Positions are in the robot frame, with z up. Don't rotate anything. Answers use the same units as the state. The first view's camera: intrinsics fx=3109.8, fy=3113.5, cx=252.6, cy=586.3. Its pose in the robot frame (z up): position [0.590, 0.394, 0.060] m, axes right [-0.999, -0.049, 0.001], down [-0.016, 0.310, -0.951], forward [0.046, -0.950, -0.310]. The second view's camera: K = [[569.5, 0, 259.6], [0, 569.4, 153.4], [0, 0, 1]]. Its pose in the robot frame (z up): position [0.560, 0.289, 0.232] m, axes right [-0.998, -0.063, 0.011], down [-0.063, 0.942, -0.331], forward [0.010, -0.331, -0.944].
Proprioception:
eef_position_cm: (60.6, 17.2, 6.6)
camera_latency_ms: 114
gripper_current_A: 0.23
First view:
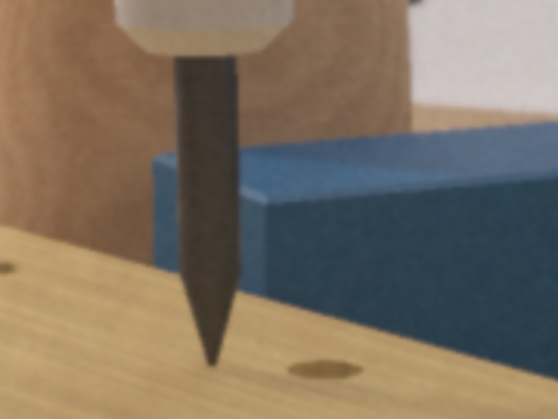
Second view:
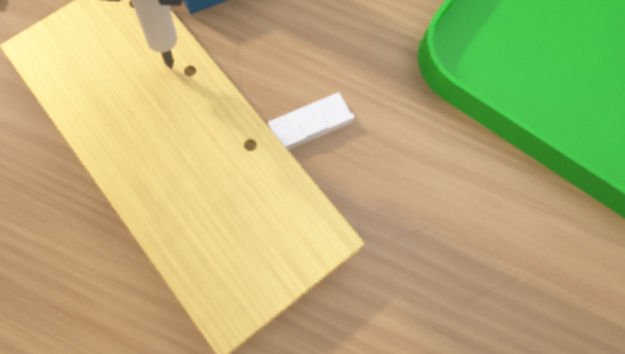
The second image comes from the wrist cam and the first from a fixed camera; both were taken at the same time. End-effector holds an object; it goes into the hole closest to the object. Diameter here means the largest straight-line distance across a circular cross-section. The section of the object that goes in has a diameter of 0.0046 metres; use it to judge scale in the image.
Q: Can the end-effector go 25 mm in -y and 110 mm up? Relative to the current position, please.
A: (0.0, -2.5, 11.0)
